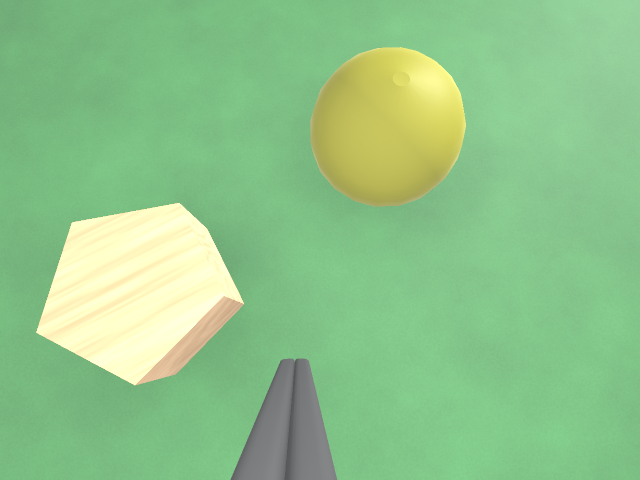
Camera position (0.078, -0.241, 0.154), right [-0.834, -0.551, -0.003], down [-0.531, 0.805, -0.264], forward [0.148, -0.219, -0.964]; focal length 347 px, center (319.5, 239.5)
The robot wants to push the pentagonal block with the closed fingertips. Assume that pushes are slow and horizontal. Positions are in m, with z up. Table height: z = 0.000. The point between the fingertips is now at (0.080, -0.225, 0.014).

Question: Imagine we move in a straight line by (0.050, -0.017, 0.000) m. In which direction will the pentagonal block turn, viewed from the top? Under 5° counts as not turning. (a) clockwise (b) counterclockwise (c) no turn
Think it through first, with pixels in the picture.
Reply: The push goes from (295, 368) to (219, 262).
In the picture, it goes mostly up.
The center of mass is at (151, 290).
The push's line passes right of the center of mass.
Pushing up, right of the center of mass, turns it counterclockwise.
Answer: b

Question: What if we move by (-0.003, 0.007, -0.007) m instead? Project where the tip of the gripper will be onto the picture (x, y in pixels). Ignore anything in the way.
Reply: (293, 387)

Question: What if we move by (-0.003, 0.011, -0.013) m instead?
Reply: (289, 394)

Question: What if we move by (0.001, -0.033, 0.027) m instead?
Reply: (343, 286)

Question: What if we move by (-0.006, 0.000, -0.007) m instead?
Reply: (308, 375)

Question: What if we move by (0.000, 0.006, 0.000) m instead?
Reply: (286, 382)
